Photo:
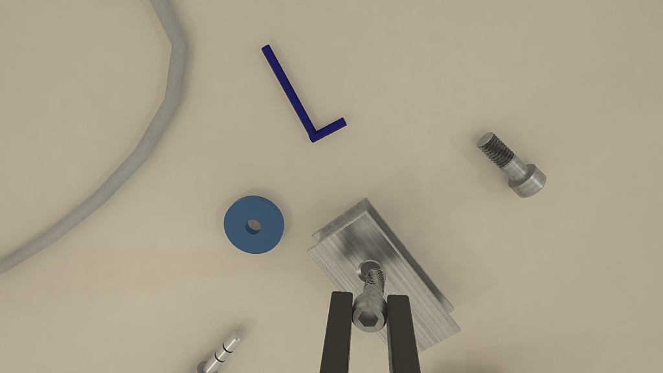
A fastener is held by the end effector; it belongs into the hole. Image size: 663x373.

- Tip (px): (376, 276)
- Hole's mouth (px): (370, 271)
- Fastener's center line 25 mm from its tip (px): (369, 313)
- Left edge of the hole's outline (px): (360, 271)
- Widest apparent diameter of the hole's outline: 20 px
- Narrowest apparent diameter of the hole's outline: 18 px
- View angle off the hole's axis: 30 deg
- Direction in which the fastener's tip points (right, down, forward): [0.21, -0.32, 0.92]
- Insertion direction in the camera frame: [0.10, -0.32, 0.94]
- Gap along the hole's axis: 2 mm
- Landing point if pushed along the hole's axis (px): (376, 274)
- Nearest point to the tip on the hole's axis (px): (370, 274)
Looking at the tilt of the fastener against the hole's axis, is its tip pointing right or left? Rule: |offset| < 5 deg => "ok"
Right
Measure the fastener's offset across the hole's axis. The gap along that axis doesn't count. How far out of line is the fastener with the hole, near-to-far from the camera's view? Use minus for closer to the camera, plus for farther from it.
+1 mm
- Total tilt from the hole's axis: 6 deg
